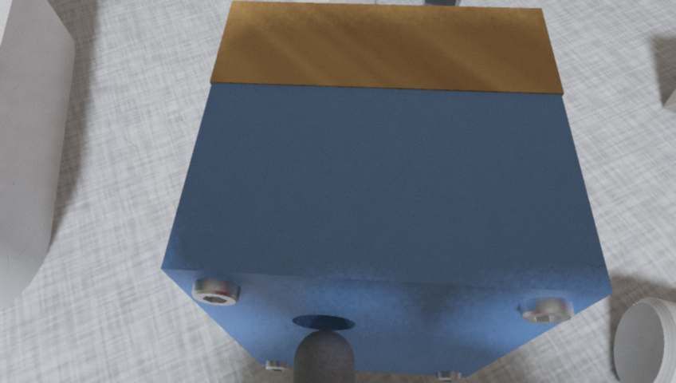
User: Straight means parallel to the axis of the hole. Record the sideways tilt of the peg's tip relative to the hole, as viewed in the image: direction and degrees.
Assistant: Left, 4°
